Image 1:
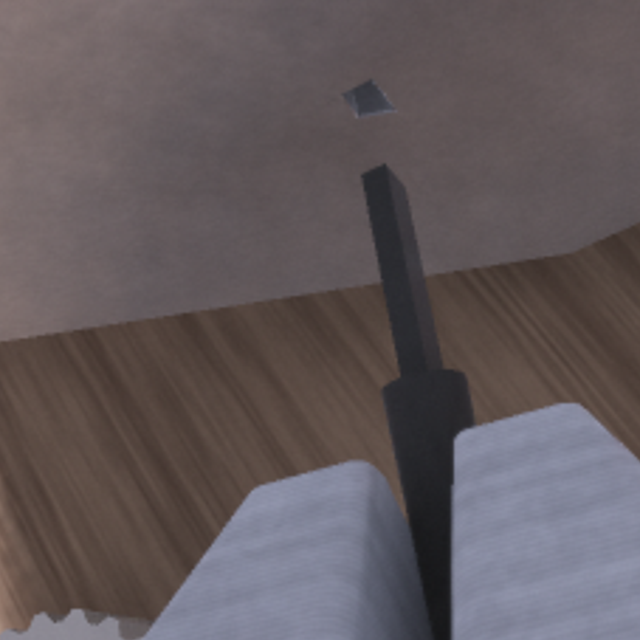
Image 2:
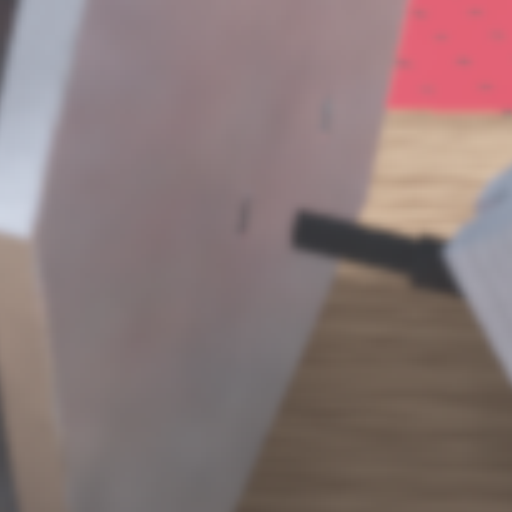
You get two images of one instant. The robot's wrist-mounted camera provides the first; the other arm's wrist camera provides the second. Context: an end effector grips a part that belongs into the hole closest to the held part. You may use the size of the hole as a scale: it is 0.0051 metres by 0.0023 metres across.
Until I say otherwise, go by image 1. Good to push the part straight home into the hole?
Yes. It's lined up and straight, so guide it straight in.
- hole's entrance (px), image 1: (366, 101)
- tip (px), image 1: (382, 178)
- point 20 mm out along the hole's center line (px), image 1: (430, 414)
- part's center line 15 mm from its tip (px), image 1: (431, 421)
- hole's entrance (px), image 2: (243, 218)
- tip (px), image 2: (294, 230)
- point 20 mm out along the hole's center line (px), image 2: (432, 263)
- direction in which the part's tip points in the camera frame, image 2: [-0.92, -0.19, 0.34]
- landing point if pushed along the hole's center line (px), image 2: (243, 218)
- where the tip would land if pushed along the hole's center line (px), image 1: (366, 101)

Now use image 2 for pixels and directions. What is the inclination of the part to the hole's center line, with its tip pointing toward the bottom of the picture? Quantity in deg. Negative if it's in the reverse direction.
0
